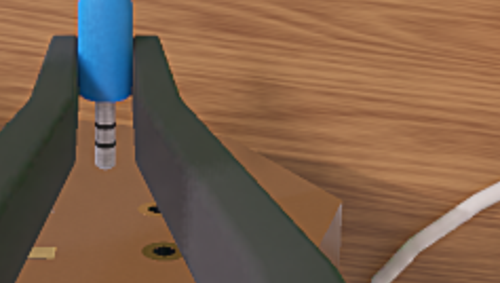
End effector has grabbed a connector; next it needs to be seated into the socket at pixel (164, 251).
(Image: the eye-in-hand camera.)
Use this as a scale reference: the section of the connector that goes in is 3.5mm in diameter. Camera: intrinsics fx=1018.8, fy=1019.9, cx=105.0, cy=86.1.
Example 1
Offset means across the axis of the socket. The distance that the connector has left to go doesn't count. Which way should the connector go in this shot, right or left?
It should go right.
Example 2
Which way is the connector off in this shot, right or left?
It's off to the left.
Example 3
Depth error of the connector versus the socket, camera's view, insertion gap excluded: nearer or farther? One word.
farther
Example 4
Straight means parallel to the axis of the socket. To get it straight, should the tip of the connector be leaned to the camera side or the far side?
Lean it 7° to the camera side.
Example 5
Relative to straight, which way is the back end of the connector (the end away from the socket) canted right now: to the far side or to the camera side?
Camera side
